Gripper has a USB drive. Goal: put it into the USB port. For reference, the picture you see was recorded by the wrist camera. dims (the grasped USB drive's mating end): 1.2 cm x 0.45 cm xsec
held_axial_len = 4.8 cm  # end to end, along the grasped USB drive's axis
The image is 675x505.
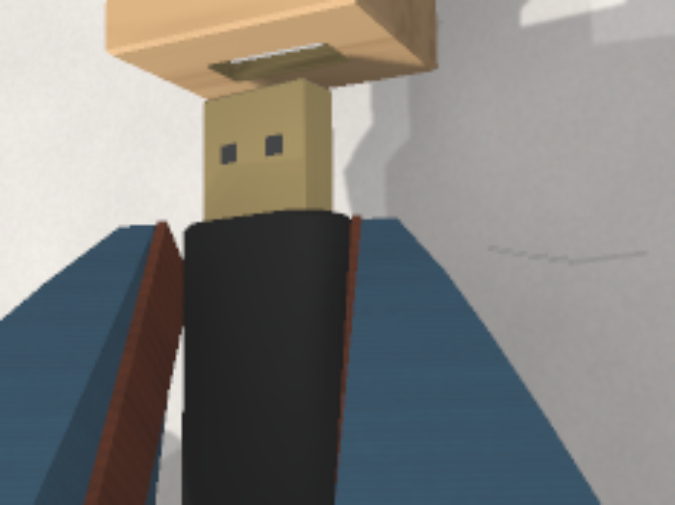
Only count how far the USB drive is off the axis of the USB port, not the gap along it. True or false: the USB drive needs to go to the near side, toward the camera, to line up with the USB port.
True

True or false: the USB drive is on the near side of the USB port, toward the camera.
False

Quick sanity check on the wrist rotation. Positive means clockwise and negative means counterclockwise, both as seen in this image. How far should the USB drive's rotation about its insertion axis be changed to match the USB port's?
7.2°

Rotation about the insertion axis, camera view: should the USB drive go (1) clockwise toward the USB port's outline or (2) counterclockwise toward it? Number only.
1

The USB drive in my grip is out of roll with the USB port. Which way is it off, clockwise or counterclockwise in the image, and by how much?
Counterclockwise, by 7.2°.

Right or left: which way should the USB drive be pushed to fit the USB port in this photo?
It should be pushed to the right.

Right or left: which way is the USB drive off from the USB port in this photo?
It's off to the left.

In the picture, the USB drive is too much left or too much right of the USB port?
Too much left

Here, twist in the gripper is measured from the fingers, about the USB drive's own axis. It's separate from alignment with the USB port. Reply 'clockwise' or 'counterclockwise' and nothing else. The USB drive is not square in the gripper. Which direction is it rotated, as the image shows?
counterclockwise

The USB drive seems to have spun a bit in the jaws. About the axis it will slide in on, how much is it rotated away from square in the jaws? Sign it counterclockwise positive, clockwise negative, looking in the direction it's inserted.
27.9°
